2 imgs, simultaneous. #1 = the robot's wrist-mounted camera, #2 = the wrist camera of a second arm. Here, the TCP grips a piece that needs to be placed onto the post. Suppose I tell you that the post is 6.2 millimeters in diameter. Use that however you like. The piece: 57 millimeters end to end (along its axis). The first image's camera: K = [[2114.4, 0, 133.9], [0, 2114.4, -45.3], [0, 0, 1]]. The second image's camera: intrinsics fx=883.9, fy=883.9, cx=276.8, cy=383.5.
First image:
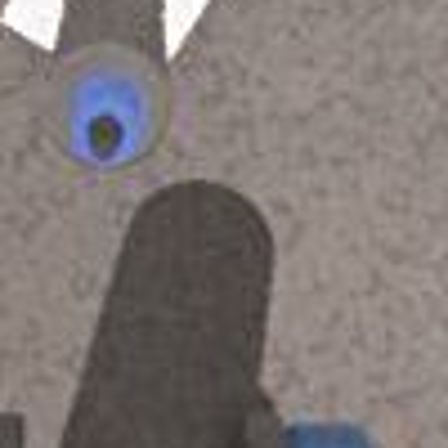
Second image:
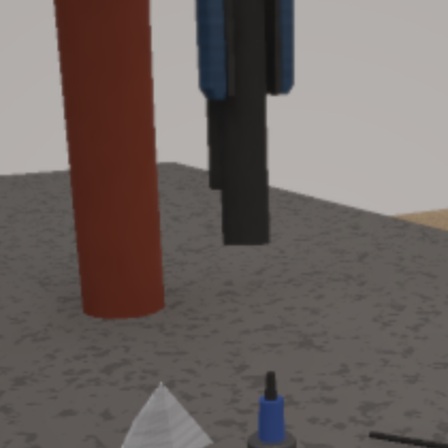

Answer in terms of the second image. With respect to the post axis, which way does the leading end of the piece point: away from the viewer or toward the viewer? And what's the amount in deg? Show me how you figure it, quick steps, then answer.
If it were straight, the piece would be seen about 78° from end-on
It's seen about 87° from end-on
Its tail end leans 87 - 78 = 9° away from the viewer, so its leading end points toward the viewer
Answer: toward, 9 deg
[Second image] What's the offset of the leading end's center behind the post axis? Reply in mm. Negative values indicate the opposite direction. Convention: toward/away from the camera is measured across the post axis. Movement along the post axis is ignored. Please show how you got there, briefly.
The second image: leading end at (246, 244), post at (270, 372)
The first image: leading end at (198, 250), post at (104, 149)
Let g be the gap along the axis, d the offset away from the second image's camera, and s the offset to the right in the second image
s ≈ -4.6 mm
In the second image it looks 26.8 mm out along the axis: 0.94 g + 0.35 d = 26.8
In the first image it looks 6.1 mm out along the axis: 0.22 g + 0.74 d - 0.63 s = 6.1
Solving: g = 30.2 mm, d = -4.7 mm
Answer: -4.7
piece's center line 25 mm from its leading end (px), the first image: (160, 430)
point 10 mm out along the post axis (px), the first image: (102, 179)
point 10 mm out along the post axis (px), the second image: (269, 330)
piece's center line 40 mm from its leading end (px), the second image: (240, 42)
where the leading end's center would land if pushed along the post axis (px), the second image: (250, 380)
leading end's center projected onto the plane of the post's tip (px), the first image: (187, 147)
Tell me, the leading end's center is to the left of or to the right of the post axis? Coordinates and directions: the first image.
right
